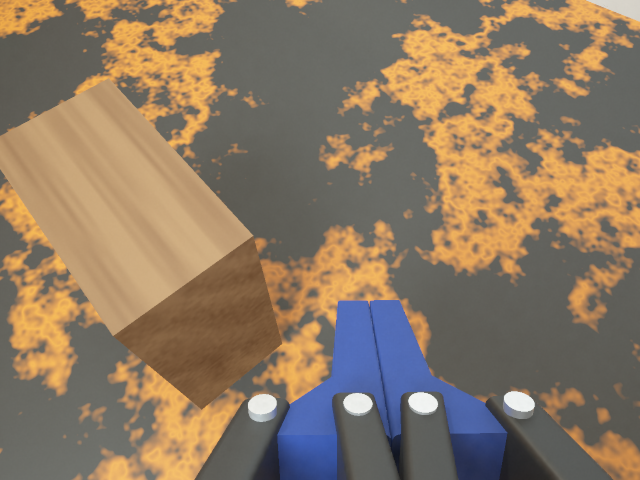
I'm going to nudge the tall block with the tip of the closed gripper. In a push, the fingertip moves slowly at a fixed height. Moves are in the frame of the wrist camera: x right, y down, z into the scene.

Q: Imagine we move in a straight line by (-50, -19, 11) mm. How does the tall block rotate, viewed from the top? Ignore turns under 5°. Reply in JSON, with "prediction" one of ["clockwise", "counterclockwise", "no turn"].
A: {"prediction": "no turn"}

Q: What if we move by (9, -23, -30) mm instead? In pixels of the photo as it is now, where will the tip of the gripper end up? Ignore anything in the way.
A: (434, 234)

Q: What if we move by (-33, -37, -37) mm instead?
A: (187, 150)
